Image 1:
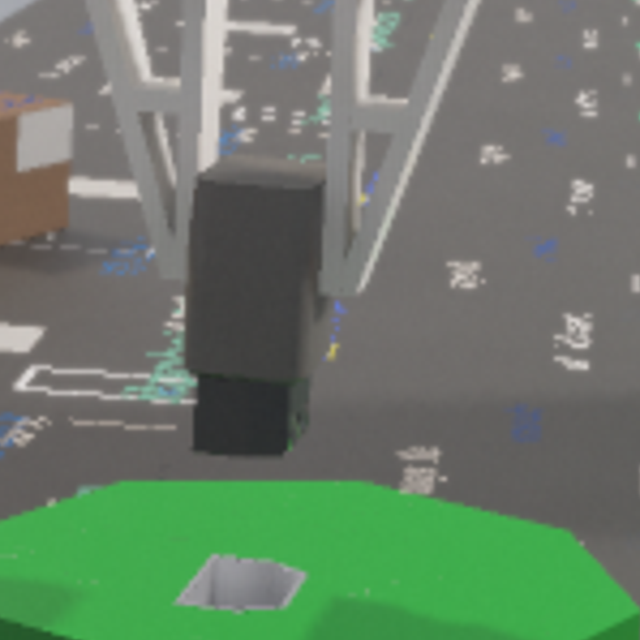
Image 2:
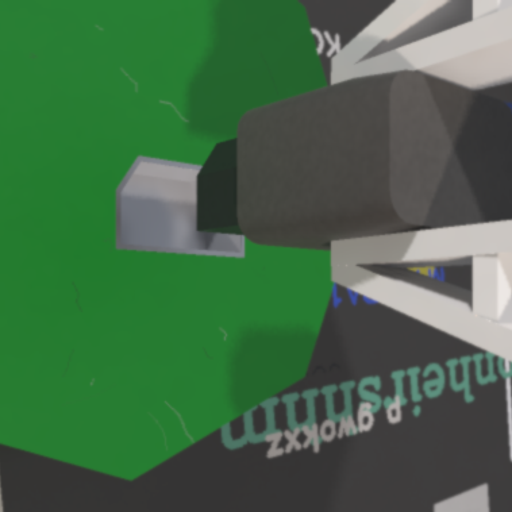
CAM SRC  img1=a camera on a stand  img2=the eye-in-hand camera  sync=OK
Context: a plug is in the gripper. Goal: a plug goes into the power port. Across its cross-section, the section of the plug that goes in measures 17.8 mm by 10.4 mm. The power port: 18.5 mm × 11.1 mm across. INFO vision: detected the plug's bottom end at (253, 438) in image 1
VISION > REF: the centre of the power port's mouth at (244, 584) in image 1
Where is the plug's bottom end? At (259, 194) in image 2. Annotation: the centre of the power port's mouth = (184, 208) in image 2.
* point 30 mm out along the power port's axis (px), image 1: (258, 335)
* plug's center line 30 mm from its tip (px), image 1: (267, 184)
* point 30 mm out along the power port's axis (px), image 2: (328, 182)
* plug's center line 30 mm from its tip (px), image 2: (446, 160)
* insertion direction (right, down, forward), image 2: [-0.73, 0.00, 0.69]
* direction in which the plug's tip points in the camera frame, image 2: [-0.73, 0.00, 0.69]
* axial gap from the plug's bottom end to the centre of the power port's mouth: 17.7 mm
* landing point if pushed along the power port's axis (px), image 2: (182, 208)
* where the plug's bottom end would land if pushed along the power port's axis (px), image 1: (245, 584)
